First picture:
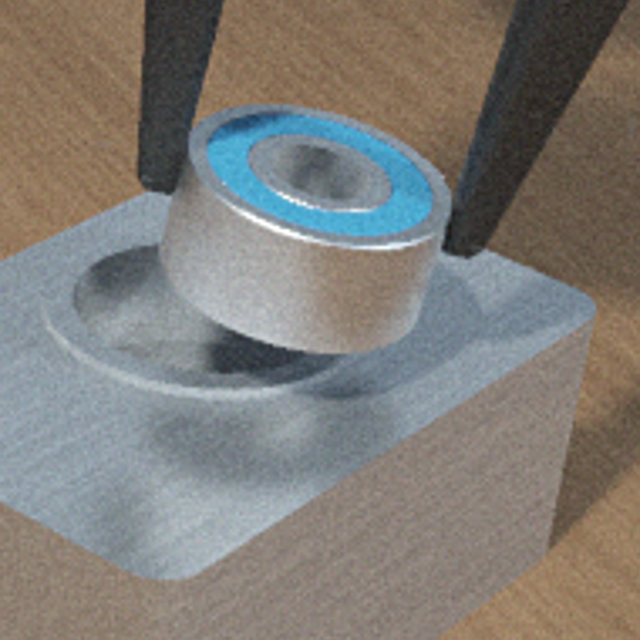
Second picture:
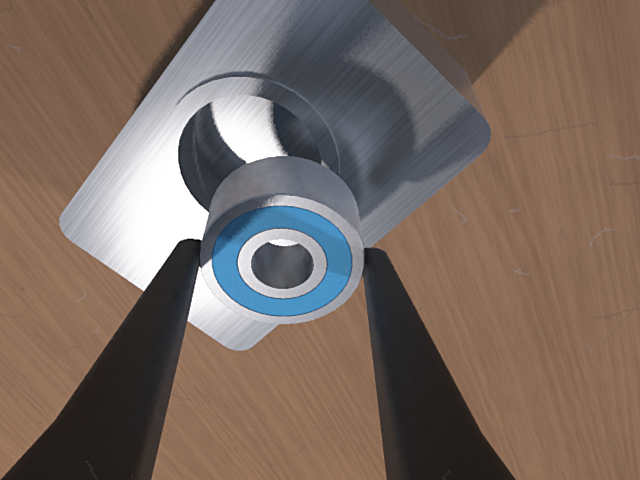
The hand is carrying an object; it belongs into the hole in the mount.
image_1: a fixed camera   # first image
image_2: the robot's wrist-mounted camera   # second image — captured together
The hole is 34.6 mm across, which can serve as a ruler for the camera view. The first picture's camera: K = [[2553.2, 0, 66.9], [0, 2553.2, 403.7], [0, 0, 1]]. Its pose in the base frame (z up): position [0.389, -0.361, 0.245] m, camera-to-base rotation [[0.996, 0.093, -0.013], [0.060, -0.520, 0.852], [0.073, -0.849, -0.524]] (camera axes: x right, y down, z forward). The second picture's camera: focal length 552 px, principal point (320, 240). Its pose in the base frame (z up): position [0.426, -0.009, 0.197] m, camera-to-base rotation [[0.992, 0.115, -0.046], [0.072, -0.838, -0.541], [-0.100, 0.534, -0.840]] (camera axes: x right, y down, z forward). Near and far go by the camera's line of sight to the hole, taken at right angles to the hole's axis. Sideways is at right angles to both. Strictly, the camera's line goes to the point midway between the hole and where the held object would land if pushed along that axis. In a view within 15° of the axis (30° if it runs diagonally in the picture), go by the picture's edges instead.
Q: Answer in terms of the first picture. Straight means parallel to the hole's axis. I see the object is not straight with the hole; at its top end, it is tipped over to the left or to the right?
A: It is tipped to the right.
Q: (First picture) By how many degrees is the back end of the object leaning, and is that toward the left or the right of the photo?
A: 7.4°, toward the right.
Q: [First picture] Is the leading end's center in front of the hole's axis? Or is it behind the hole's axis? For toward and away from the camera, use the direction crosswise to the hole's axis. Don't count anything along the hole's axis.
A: In front
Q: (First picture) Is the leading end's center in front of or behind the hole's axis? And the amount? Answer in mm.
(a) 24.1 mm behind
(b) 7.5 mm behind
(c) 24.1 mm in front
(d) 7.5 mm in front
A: d
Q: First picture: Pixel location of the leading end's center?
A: (289, 276)
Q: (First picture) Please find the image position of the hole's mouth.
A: (202, 305)
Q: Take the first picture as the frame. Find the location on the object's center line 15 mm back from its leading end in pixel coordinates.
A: (319, 175)
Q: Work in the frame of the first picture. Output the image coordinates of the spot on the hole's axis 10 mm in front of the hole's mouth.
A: (210, 238)
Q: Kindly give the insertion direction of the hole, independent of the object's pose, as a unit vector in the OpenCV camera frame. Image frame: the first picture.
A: [-0.07, 0.85, 0.52]
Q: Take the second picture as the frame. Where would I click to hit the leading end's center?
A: (284, 223)
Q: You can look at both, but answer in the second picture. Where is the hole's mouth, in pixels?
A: (249, 167)
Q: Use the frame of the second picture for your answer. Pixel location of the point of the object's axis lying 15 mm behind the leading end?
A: (282, 263)
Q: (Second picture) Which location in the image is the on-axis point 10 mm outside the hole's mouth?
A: (239, 186)
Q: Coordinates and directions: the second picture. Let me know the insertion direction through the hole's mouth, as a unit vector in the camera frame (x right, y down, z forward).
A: [0.10, -0.53, 0.84]
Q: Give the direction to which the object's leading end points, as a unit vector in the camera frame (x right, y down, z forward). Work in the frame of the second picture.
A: [-0.02, -0.58, 0.81]
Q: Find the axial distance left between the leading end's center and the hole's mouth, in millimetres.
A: 9.9 mm
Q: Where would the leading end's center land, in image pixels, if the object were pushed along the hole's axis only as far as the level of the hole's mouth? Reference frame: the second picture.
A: (290, 202)
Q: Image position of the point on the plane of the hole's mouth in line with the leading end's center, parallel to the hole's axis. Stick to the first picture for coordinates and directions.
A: (280, 343)
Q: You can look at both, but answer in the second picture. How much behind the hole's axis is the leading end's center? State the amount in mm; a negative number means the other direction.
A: 4.7
